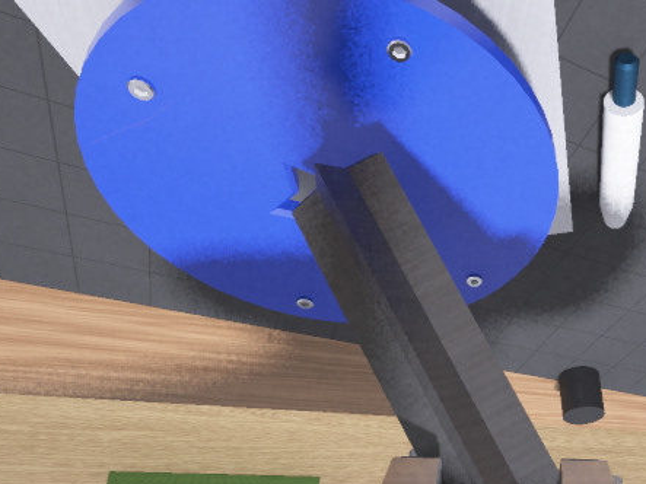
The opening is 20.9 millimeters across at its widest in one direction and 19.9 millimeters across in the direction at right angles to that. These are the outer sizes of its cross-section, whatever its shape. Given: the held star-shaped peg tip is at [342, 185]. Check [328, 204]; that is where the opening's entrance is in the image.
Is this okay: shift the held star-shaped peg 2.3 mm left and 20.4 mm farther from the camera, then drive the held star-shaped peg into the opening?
Not yet. Tilt the held star-shaped peg's rear end 26° left and 3° closer to the camera, pivoting on its tip. Twist it 7° counterclockwise, as seen from its rear end. Then make that move, and push it straight in.
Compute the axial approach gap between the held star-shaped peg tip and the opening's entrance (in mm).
13.8 mm
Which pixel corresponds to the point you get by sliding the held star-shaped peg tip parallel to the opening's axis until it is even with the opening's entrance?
[344, 128]
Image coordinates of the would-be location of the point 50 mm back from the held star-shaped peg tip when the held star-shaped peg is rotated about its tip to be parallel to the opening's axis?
[331, 448]
